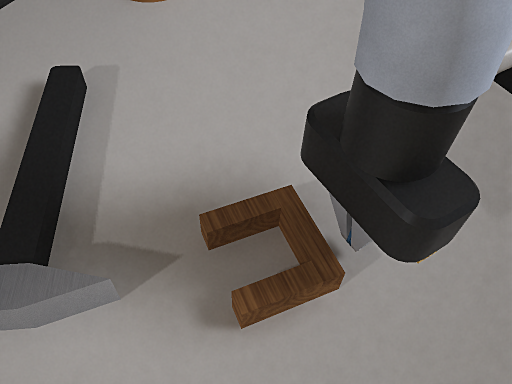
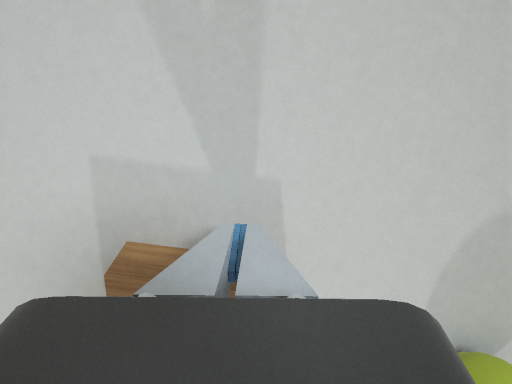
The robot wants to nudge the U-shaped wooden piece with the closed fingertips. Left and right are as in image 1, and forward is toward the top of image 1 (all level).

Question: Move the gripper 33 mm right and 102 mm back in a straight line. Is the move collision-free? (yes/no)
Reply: yes
